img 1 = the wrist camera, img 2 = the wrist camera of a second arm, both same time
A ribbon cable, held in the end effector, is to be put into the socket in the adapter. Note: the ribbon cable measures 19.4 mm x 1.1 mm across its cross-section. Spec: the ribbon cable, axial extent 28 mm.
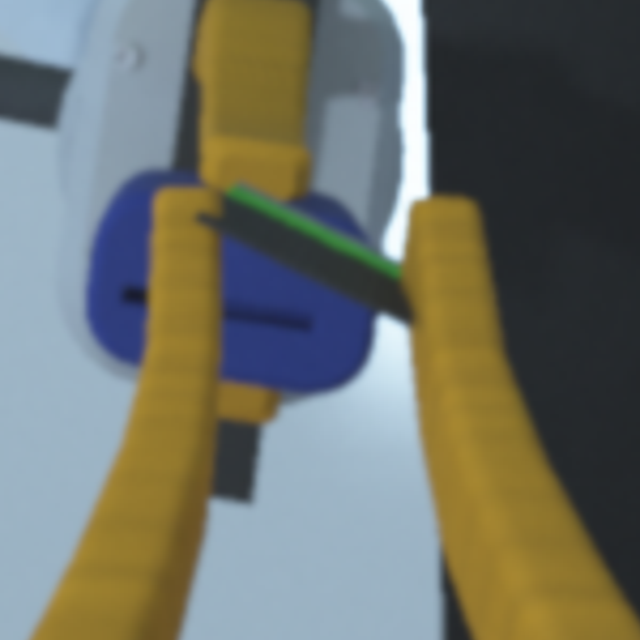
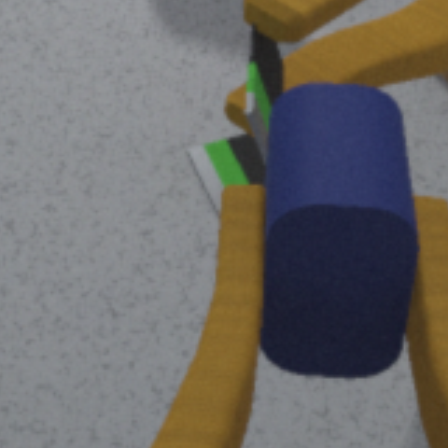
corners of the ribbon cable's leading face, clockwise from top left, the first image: [240, 180], [422, 271], [417, 281], [236, 190]

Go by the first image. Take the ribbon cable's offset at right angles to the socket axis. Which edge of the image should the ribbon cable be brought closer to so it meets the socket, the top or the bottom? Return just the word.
bottom

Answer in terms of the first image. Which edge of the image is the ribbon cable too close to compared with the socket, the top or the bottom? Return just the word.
top
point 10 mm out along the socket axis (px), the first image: [218, 328]

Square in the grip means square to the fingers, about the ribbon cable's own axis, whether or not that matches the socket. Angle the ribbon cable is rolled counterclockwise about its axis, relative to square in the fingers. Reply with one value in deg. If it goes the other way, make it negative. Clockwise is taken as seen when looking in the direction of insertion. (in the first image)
-23
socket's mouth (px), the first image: [218, 309]
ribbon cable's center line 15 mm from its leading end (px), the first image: [315, 250]

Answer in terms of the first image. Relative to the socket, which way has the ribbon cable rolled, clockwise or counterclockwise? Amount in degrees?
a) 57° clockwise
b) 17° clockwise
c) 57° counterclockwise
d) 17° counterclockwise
b

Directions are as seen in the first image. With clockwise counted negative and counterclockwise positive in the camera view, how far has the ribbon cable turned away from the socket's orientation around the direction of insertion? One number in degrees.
-17°
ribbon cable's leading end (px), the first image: [328, 230]

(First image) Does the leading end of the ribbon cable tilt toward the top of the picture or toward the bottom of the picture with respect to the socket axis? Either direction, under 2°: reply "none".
none
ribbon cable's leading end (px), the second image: [265, 154]
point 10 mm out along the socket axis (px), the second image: [340, 110]
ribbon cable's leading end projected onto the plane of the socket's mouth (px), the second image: [263, 200]
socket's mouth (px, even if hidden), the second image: [343, 156]
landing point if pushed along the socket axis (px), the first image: [322, 217]

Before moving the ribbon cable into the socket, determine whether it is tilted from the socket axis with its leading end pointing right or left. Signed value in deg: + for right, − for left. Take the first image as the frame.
8

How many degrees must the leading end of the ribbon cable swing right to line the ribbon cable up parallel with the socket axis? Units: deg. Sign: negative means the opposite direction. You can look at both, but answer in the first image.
-8

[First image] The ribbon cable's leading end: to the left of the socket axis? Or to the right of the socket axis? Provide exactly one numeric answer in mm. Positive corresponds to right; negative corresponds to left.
10.7

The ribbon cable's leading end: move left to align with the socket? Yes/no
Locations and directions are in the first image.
yes

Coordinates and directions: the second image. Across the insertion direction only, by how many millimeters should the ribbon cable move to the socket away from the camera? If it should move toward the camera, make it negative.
-8.4 mm

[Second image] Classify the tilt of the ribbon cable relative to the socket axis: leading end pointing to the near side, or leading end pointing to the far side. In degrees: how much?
8° to the far side

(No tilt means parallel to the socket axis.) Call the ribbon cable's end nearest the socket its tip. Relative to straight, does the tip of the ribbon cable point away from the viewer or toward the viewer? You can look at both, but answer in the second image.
away

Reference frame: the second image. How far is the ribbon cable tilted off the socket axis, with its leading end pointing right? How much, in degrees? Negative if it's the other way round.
-1
